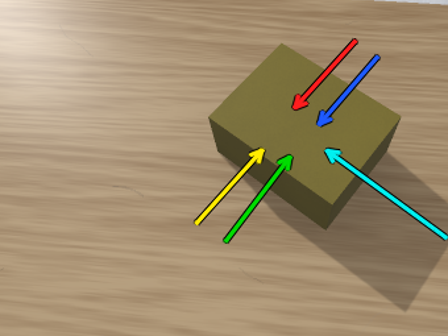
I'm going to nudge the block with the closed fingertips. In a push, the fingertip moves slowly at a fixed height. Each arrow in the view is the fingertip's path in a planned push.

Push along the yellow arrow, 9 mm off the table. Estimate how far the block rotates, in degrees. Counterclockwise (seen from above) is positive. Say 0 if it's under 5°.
-17
